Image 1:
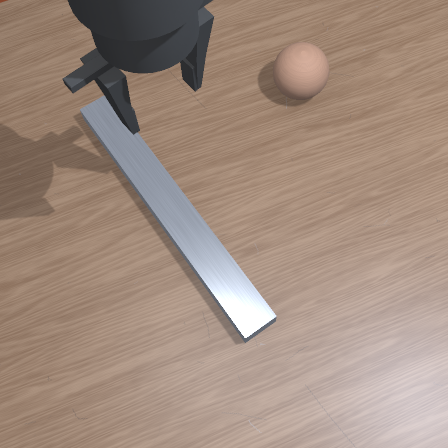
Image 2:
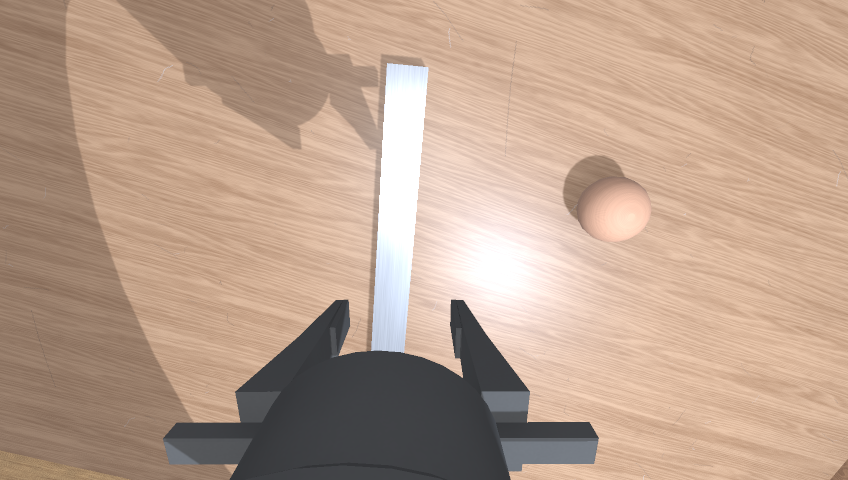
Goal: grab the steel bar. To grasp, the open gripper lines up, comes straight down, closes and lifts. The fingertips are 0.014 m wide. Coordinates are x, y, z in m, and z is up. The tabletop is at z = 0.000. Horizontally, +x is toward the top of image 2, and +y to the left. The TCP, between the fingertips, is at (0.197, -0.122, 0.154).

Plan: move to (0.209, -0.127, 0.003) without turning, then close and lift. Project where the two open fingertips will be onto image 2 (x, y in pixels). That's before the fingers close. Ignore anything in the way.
(389, 216) and (441, 216)

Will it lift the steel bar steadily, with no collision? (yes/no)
no

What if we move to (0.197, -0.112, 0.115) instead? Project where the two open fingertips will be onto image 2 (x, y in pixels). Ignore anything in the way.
(345, 278) and (426, 279)

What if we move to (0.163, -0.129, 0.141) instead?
(370, 358) and (458, 358)

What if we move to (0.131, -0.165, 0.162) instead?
(441, 441) and (535, 440)

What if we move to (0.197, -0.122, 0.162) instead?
(345, 320) and (451, 320)
